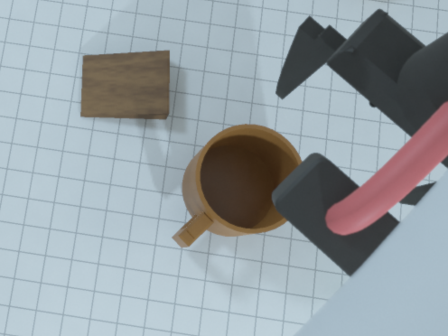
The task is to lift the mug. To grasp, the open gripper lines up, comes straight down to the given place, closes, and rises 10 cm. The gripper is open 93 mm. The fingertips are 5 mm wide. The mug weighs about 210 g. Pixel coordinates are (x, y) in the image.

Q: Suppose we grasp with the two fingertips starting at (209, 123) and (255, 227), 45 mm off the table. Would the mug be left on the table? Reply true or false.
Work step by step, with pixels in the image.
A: Way in: a finger hits the mug at (265, 232).
Answer: true
